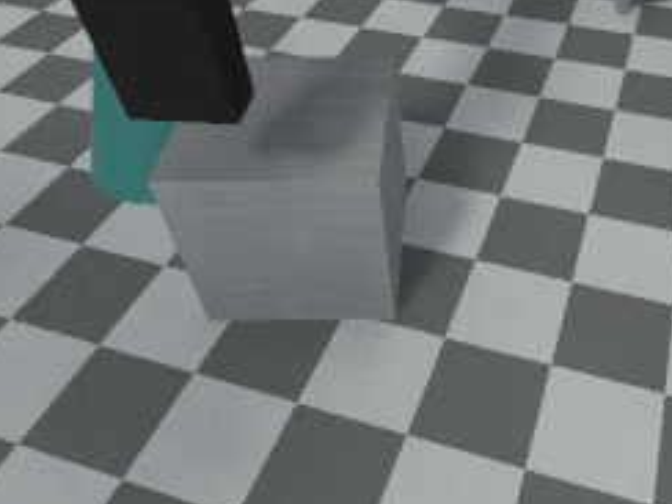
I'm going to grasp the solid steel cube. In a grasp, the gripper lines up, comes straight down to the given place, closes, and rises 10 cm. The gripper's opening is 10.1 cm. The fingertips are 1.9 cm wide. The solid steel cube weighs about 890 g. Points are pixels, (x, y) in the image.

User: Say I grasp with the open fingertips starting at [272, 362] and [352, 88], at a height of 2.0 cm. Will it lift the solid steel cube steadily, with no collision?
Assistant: Yes
